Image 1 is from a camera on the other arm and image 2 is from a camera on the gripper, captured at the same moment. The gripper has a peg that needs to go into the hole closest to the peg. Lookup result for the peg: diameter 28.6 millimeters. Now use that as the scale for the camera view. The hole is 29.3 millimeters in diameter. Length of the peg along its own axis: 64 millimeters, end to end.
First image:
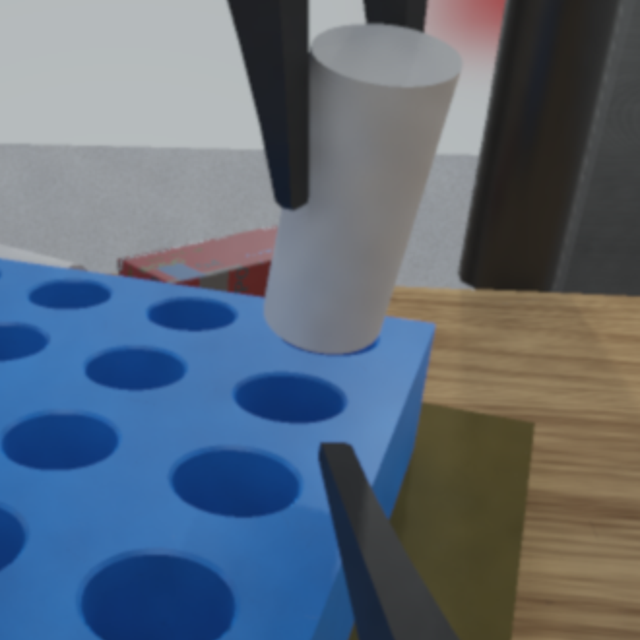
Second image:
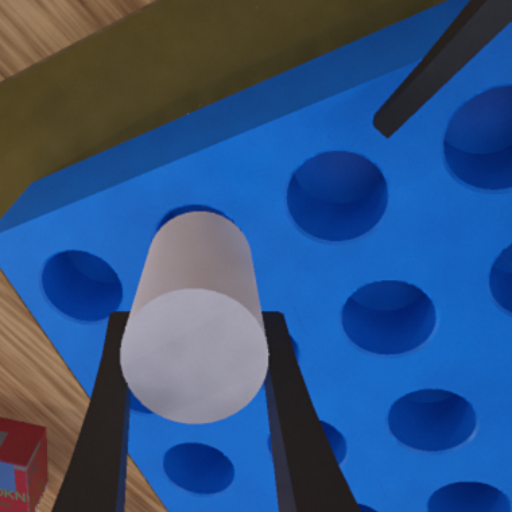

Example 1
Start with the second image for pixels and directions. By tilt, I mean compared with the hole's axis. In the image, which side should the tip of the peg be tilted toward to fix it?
Right

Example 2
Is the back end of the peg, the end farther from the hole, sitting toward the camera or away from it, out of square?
Toward the camera

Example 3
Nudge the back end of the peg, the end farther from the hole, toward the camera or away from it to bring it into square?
Away from it

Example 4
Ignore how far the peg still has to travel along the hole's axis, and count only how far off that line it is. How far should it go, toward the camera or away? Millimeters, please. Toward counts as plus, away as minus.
-13 mm

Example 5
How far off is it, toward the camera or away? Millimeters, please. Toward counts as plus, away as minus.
+13 mm

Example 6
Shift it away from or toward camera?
Away

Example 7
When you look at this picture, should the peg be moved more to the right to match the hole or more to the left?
left

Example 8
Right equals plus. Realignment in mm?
-2 mm
